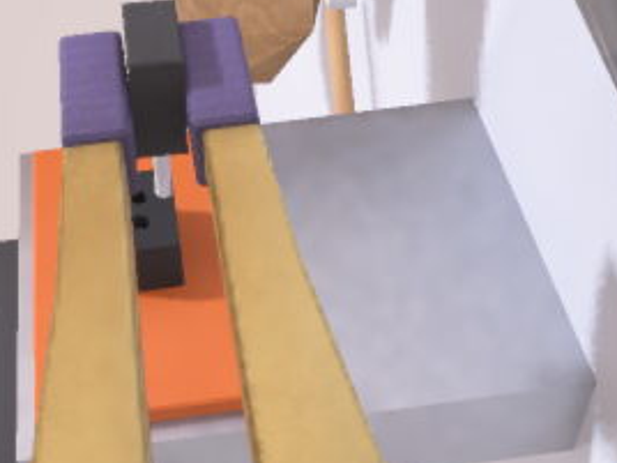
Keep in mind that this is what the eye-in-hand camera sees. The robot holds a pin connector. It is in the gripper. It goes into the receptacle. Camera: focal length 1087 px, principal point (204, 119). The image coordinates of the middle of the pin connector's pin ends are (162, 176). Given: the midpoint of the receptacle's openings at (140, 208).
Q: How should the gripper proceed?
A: Swing the pin connector's rear end 2 degrees left, pivoting on its leading end. Shift the pin connector 3.6 mm left and 17.7 mm farther from the camera. Then slide it straight in.
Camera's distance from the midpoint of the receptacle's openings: 16.6 cm
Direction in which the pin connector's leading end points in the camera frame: [0.02, 0.73, 0.69]
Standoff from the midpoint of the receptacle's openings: 24.9 mm
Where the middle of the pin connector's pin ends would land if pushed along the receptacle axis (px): (177, 298)
